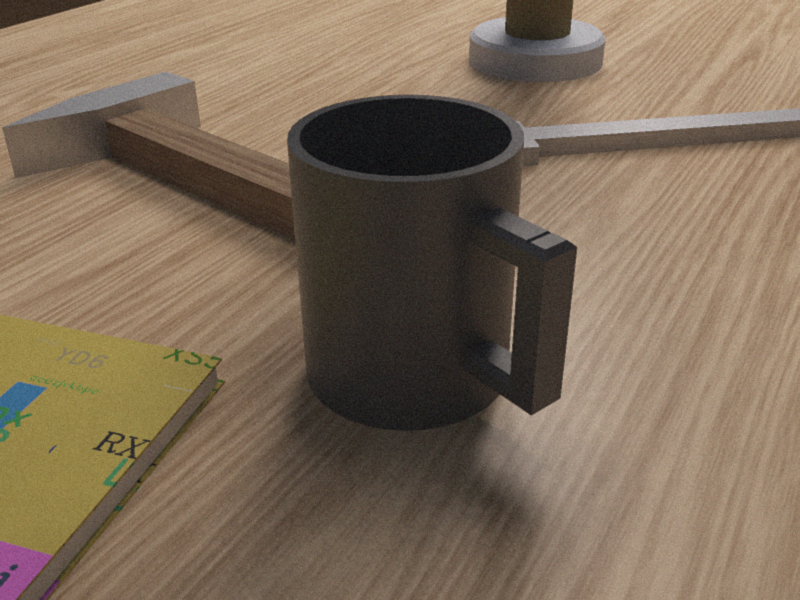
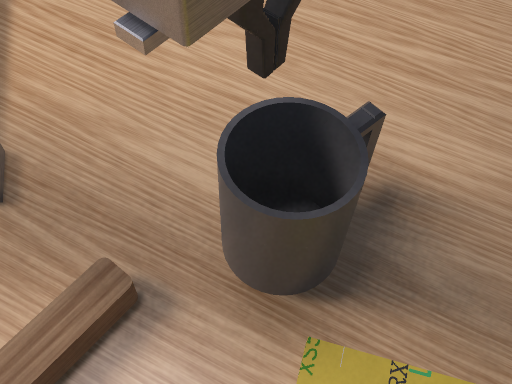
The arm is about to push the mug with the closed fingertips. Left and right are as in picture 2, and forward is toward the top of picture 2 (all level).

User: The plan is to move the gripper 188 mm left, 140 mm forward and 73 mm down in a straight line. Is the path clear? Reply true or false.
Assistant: true
